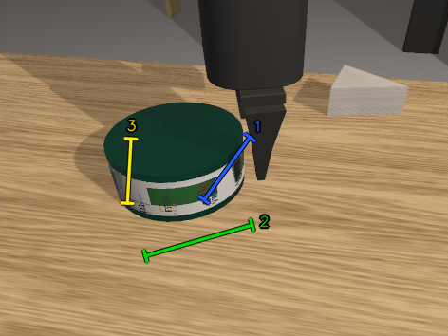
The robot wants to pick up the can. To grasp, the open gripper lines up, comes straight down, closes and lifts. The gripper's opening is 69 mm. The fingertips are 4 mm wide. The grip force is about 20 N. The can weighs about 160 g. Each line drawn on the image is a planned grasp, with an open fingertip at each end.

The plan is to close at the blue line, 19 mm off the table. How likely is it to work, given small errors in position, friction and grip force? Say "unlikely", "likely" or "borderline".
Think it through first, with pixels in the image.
Open fingertips: (204, 200) and (249, 137)
Way in: clear.
The fingers overlap it by 16 mm from their tips.
They meet a corner or a slope.
That's too steep for friction to hold.
Answer: unlikely
